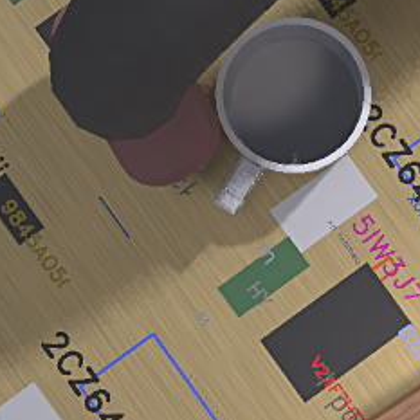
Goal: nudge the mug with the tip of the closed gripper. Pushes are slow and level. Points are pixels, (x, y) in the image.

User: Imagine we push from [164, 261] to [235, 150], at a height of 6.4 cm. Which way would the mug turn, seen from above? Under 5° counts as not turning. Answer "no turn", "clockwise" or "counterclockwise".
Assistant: no turn
